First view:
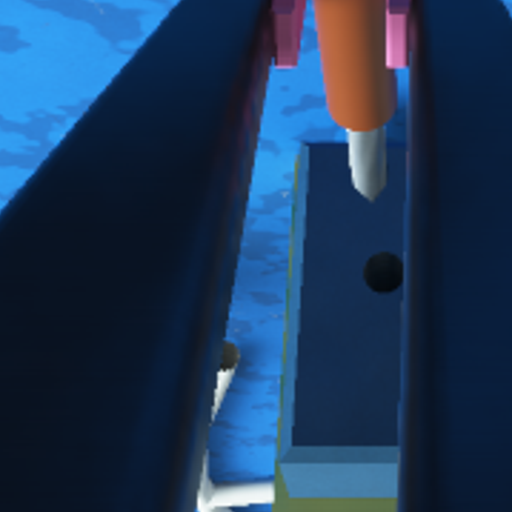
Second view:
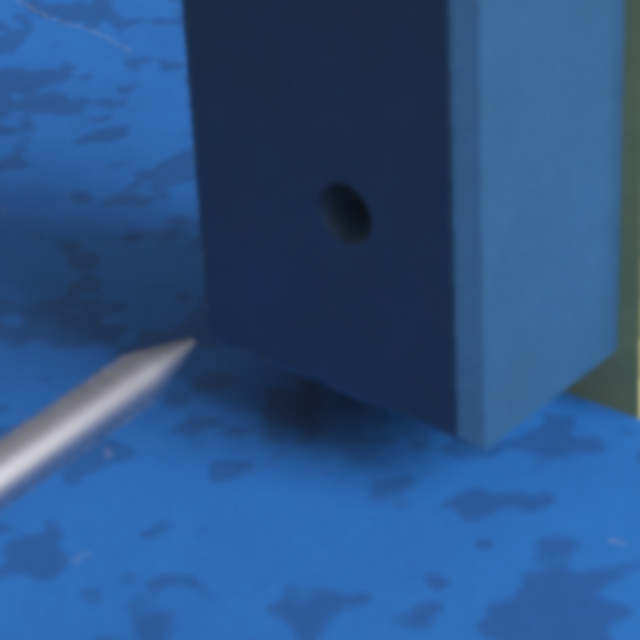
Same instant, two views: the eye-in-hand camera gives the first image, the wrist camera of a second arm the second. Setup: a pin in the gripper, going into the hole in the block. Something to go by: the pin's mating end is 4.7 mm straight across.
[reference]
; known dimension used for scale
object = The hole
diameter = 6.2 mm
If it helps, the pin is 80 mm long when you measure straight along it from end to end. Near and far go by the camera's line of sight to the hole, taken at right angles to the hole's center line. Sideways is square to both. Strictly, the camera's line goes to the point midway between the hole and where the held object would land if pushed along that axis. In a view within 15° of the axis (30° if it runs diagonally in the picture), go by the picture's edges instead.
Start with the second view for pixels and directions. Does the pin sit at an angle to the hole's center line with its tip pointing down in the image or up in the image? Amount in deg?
up, 2.3°
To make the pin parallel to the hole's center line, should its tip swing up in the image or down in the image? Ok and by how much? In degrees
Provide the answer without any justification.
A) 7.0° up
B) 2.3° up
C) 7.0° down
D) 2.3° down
D
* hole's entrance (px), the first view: (384, 272)
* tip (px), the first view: (372, 199)
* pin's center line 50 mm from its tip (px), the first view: (354, 12)
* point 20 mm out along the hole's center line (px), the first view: (381, 223)
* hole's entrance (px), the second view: (344, 213)
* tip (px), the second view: (192, 341)
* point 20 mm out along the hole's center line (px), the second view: (198, 301)
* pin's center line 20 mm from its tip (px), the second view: (28, 455)
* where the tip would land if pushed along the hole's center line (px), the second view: (356, 240)
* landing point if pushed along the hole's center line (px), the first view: (376, 256)
